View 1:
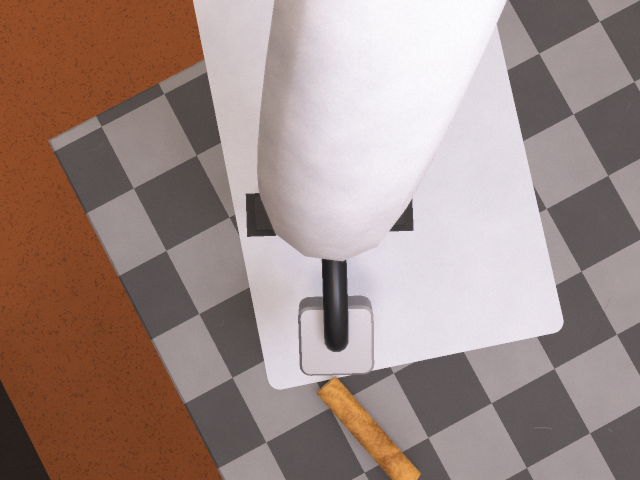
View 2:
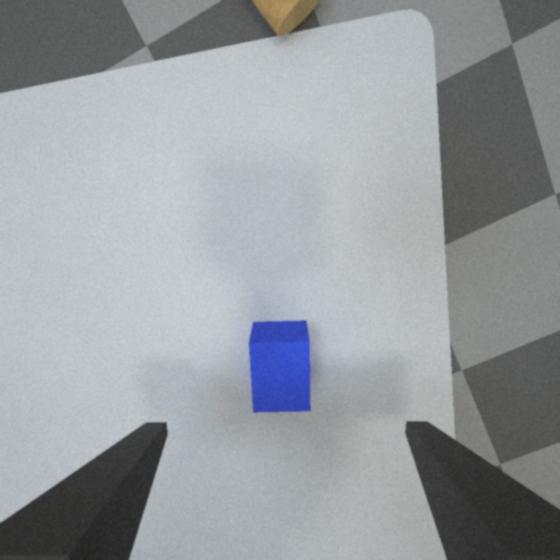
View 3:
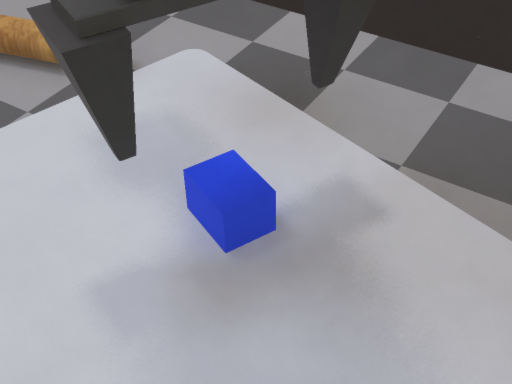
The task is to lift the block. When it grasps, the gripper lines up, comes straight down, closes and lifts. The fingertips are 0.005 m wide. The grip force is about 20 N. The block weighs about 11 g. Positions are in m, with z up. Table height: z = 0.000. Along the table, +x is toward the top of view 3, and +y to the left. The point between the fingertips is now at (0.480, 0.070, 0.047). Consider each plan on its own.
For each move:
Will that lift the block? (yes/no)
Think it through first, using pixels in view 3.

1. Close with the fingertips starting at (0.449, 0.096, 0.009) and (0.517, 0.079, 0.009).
Open fingertips: (155, 261) and (215, 138)
Their height above the table: 0.009 m
Way in: clear.
The fingers overlap it by 0.010 m from their tips.
They meet a corner or a slope.
That's too steep for friction to hold.
Answer: no

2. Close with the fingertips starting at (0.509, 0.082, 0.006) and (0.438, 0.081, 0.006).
Open fingertips: (209, 156) and (200, 290)
Their height above the table: 0.006 m
Way in: clear.
The fingers overlap it by 0.013 m from their tips.
They meet a corner or a slope.
That's too steep for friction to hold.
Answer: no
